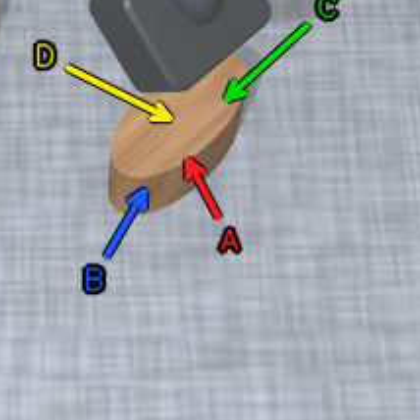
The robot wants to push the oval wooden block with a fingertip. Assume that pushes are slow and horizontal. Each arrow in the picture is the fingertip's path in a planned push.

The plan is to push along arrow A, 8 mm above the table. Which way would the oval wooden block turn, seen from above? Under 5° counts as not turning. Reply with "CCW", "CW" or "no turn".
no turn

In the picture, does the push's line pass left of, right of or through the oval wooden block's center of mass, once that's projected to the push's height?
Through it

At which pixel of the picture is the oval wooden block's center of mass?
(177, 132)

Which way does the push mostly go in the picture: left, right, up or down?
up
